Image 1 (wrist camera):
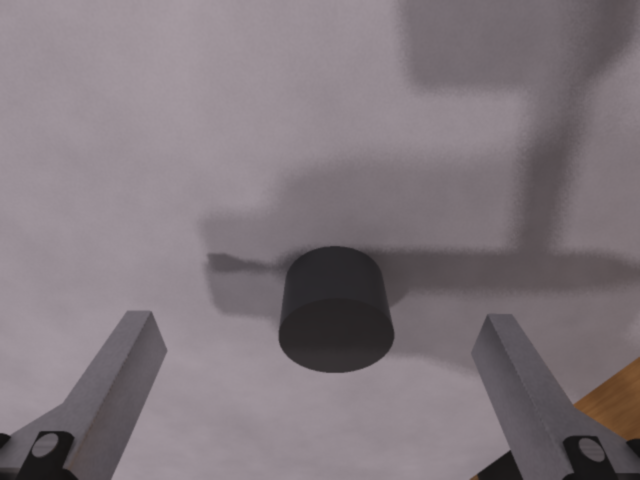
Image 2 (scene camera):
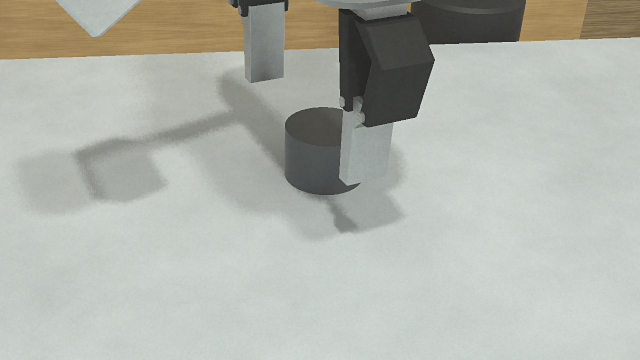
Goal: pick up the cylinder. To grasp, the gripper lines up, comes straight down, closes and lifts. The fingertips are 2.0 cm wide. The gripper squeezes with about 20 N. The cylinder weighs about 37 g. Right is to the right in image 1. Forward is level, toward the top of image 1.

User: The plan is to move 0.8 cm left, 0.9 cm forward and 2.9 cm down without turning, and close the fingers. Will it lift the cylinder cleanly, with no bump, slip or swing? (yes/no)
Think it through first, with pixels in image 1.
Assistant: Open fingertips: (161, 254) and (435, 257)
Their height above the table: 0.8 cm
Way in: clear.
The fingers overlap it by 2.1 cm from their tips.
They only catch its edge, so the first finger pushes it aside.
Answer: no

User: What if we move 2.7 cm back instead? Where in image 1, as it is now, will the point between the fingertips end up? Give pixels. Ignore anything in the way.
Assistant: (319, 381)

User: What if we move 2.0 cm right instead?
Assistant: (379, 333)
